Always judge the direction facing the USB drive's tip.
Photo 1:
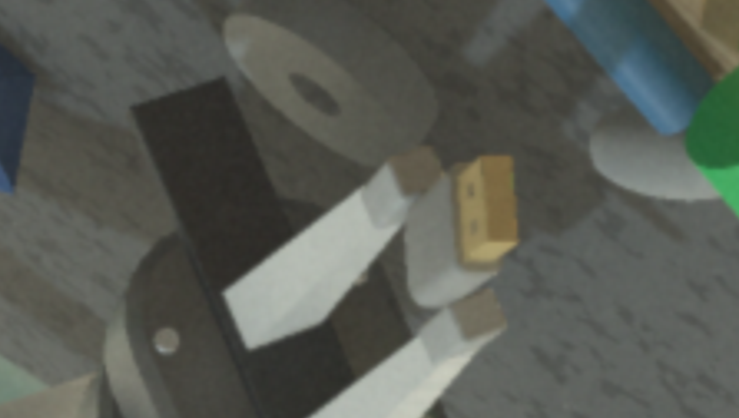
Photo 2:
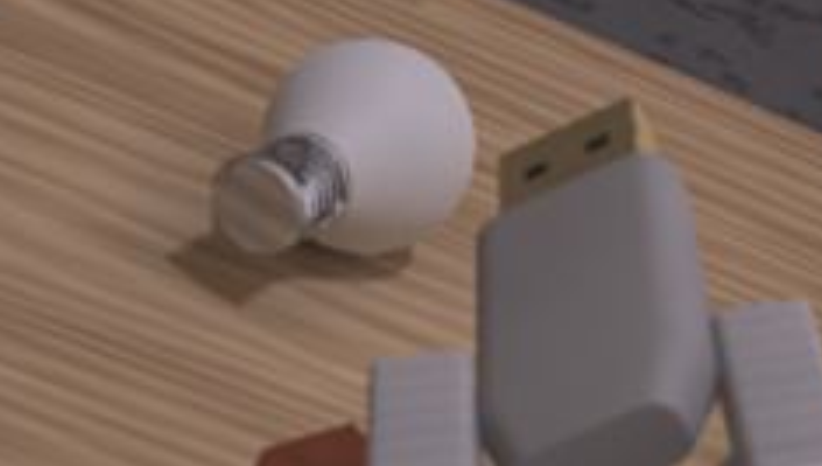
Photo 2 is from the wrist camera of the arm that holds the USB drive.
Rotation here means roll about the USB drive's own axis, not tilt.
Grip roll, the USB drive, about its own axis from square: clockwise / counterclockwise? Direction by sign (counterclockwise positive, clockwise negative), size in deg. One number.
-19.2

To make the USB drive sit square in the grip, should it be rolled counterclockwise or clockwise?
counterclockwise

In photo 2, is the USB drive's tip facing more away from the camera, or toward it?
away
